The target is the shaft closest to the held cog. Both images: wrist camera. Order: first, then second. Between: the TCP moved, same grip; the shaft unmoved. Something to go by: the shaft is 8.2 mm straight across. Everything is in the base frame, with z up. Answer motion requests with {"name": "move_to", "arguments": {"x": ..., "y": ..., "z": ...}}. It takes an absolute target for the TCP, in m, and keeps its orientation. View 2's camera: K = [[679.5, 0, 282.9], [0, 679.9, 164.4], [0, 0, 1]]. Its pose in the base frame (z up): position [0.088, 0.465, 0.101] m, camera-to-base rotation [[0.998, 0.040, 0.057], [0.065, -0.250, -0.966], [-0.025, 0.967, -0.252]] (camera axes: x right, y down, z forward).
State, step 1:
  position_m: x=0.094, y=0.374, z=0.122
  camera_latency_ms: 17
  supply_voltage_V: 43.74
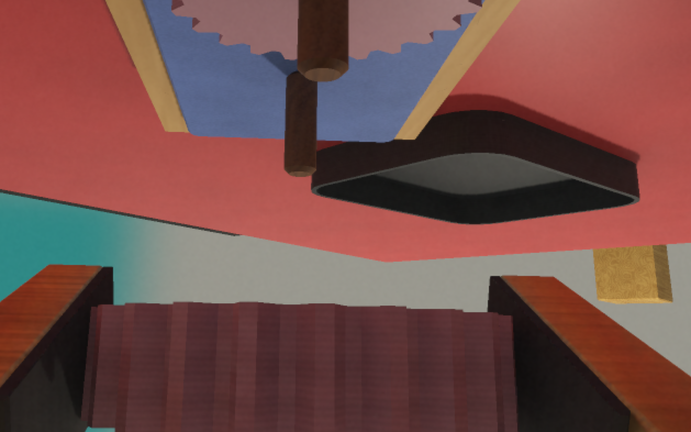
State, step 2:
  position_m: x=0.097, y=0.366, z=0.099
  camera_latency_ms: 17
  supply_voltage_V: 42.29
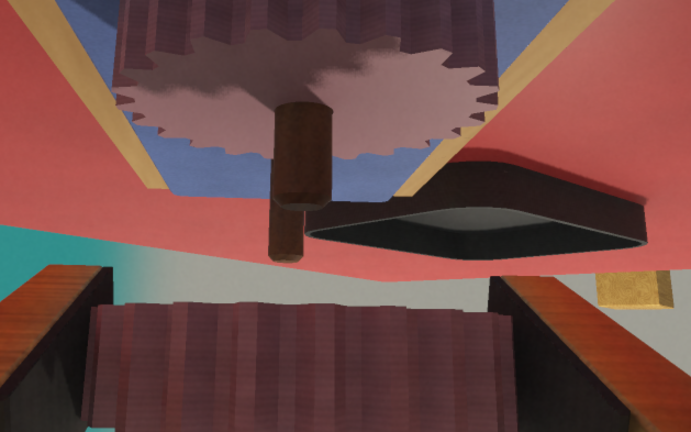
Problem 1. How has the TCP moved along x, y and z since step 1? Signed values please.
x=0.003, y=-0.008, z=-0.023

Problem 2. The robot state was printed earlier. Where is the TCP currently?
x=0.097, y=0.366, z=0.099

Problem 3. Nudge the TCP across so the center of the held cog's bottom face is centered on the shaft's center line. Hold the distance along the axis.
{"name": "move_to", "arguments": {"x": 0.097, "y": 0.366, "z": 0.099}}
